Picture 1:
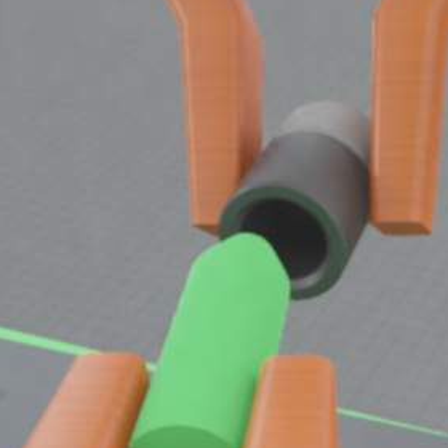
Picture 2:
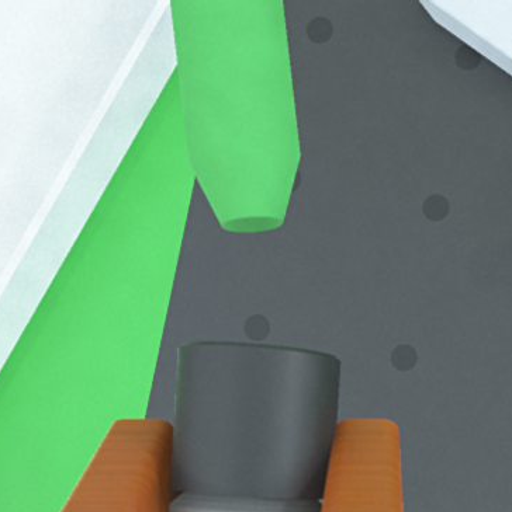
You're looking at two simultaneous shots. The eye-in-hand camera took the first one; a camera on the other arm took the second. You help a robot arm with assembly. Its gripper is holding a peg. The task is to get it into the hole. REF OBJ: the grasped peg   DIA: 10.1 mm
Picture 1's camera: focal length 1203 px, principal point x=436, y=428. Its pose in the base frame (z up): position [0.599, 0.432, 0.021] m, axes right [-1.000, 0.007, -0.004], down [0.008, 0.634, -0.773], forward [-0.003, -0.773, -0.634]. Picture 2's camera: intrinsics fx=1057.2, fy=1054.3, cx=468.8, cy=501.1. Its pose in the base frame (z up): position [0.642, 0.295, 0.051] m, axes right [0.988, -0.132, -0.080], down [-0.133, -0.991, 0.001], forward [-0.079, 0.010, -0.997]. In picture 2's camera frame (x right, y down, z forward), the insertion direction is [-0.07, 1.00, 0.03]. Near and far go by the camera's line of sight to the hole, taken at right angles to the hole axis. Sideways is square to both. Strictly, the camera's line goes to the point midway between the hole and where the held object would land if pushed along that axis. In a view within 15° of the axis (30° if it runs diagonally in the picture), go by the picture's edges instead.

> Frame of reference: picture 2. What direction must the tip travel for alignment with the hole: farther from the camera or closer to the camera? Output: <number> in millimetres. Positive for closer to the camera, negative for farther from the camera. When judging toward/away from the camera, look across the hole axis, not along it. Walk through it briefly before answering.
Picture 2: tip at x=252, y=224, hole at x=261, y=351
Picture 1: tip at x=248, y=257, hole at x=281, y=244
Let g be the gap along the axis, d the offset away from picture 2's camera, and s the offset to the right in picture 2
s ≈ -1.5 mm
In picture 2 it looks 11.5 mm out along the axis: 1.0 g - 0.1 d = 11.5
In picture 1 it looks -2.2 mm across the axis (right is positive): 0.74 d - 0.67 s = -2.2
Solving: g = 11.1 mm, d = -4.3 mm
Answer: -4.3
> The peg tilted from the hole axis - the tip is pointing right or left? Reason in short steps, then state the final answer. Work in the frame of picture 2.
Tip at x=252, y=224
10 mm back along its center line: x=239, y=115
If it were straight, that would be at x=259, y=114
The difference has a component of 19.3 px left
At about 11.24 px/mm, that's 19.3 / 11.24 = 1.7 mm
Its tail end leans asin(1.7 / 10) = 10° that way, so its tip points right
Answer: Right
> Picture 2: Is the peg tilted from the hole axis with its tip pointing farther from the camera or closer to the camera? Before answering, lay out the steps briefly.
Tip at x=252, y=224
10 mm back along its center line: x=239, y=115
If it were straight, that would be at x=259, y=114
The difference has a component of 1.5 px farther from the camera
At about 3.43 px/mm, that's 1.5 / 3.43 = 0.4 mm
Its tail end leans asin(0.4 / 10) = 2° that way, so its tip points closer to the camera
Answer: Closer
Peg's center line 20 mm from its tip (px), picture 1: x=217, y=366
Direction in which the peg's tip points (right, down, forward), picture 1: [0.02, -0.61, 0.79]
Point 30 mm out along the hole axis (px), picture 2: x=280, y=38
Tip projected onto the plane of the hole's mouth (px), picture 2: x=245, y=345
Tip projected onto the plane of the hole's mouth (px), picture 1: x=279, y=207
